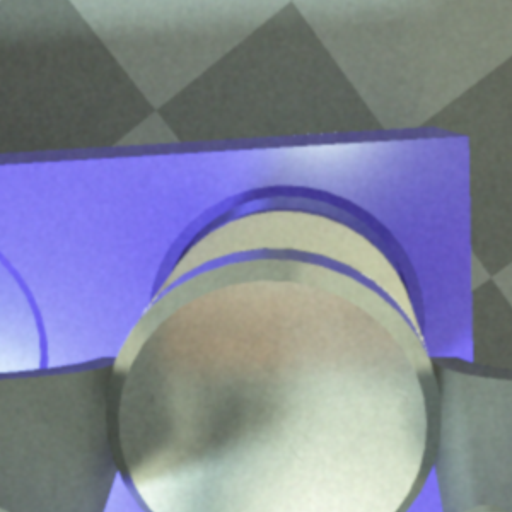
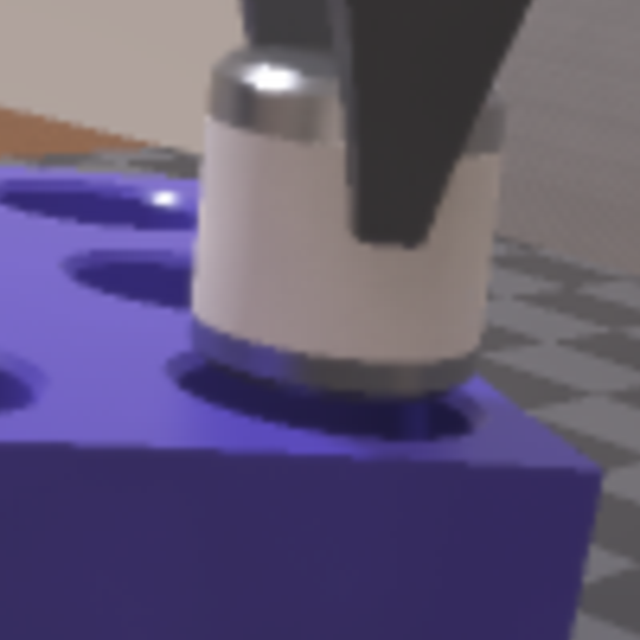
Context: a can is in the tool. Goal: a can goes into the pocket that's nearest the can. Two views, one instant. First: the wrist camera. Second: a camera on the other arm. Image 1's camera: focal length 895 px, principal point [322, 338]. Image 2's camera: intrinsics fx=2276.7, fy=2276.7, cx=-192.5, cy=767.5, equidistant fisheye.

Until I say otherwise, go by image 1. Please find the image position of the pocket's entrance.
[286, 324]

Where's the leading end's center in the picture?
[286, 329]

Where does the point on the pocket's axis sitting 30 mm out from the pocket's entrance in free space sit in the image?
[278, 379]

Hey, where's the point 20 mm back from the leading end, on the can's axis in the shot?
[281, 369]

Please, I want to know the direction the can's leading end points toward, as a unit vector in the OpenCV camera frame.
[0.00, -0.30, 0.96]

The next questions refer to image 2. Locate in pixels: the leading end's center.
[331, 365]

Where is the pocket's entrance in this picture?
[326, 389]

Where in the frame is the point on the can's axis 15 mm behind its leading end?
[342, 260]

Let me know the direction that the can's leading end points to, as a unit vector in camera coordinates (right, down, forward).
[-0.03, 0.90, 0.43]

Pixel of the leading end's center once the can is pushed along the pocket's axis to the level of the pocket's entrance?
[327, 390]

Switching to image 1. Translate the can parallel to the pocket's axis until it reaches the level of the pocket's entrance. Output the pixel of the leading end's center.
[287, 323]

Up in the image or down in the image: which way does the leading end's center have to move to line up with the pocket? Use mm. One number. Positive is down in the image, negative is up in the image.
0
